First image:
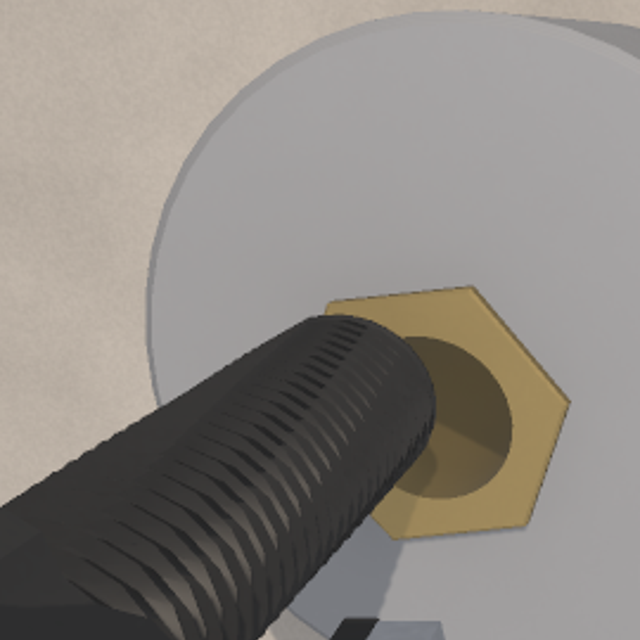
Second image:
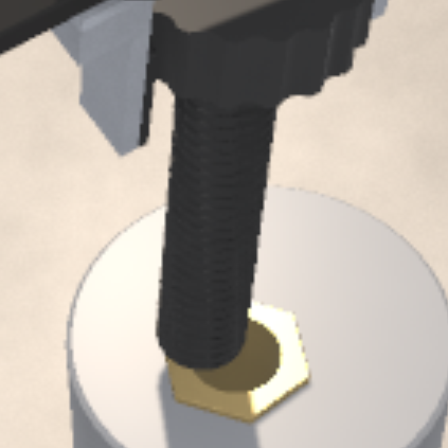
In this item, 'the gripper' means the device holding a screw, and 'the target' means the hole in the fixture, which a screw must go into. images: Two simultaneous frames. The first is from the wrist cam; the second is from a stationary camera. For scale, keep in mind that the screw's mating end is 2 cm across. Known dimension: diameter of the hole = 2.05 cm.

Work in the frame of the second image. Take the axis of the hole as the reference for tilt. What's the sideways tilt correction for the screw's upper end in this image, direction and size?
Left, 3°
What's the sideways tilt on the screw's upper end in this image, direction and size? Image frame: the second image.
Right, 3°
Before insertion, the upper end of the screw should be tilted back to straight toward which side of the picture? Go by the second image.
Left
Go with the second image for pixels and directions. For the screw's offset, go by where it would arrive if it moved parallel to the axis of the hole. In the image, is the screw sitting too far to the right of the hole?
No
